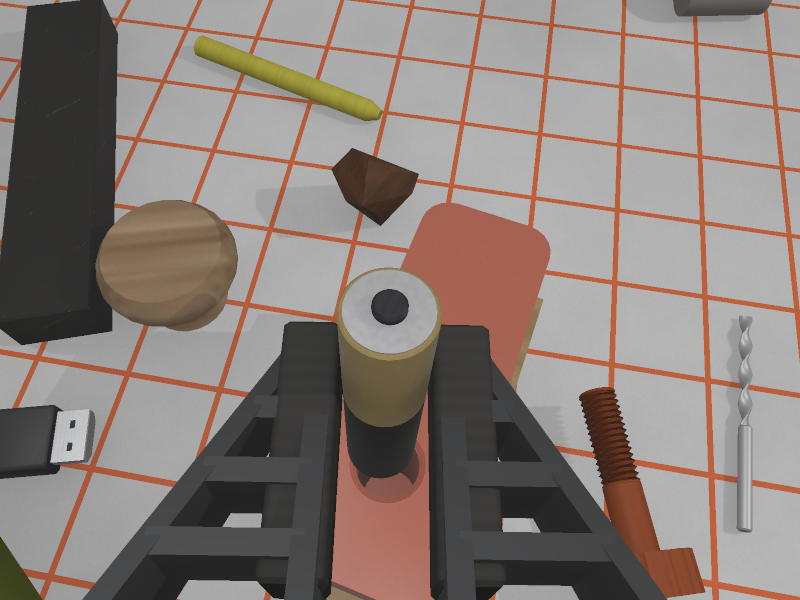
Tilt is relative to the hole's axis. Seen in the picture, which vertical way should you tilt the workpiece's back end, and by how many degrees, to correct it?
Down, 3.0°
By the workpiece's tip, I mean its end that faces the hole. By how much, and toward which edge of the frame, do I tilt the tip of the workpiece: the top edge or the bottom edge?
3.0° toward the top edge
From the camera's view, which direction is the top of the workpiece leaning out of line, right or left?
Right
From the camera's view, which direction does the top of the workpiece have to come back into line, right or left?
Left
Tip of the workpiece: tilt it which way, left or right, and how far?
2.2° to the right
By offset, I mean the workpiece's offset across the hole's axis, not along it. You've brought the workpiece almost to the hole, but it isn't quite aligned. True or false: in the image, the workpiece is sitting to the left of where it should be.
True
